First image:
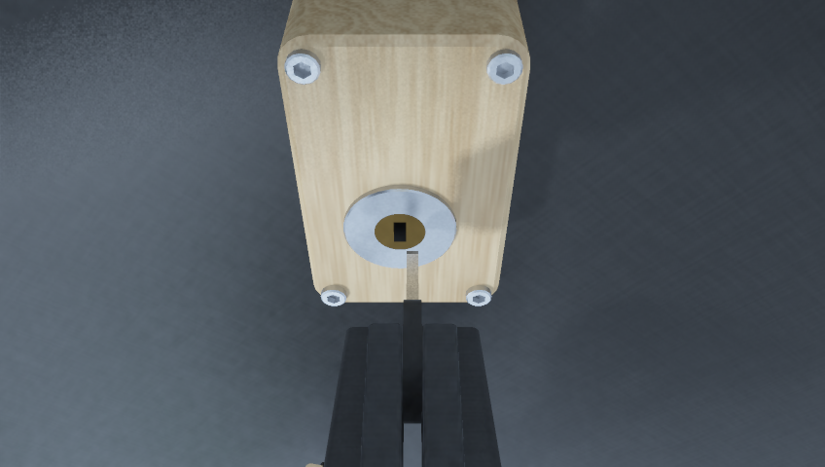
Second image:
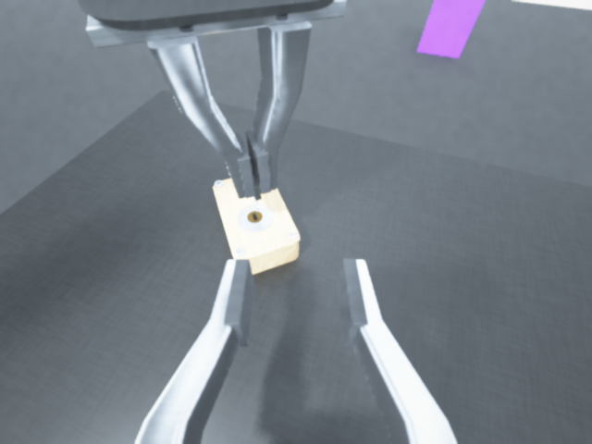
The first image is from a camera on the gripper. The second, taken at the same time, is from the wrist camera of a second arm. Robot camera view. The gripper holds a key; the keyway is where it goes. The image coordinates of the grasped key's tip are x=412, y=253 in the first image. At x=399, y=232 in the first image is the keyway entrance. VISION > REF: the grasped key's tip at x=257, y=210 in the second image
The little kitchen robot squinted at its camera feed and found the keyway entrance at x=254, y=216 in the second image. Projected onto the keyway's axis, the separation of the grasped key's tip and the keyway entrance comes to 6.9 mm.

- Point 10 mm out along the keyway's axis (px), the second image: x=253, y=208
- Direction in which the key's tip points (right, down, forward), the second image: [-0.02, 0.59, 0.81]
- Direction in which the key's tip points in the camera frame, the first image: [0.00, -0.72, 0.70]
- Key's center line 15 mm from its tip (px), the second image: x=255, y=196

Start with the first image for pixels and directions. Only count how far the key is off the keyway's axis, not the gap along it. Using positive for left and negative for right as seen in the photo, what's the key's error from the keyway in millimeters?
-3 mm

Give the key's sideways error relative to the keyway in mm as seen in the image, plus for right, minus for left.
+3 mm
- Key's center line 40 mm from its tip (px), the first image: x=412, y=407

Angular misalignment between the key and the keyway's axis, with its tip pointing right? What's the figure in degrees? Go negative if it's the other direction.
0

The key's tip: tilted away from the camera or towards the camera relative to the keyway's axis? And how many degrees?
0°
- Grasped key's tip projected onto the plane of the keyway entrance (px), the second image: x=258, y=215
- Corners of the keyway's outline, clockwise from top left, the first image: x=393, y=222, x=406, y=222, x=406, y=241, x=394, y=241
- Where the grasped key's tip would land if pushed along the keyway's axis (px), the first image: x=412, y=232
